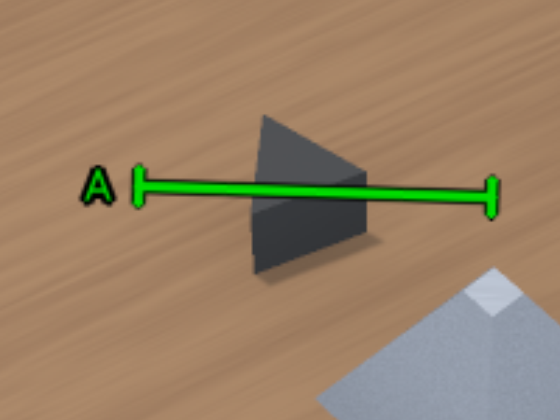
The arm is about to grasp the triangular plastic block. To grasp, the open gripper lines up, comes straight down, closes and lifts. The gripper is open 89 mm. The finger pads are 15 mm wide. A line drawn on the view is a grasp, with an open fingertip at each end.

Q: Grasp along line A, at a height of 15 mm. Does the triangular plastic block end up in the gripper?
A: Yes.
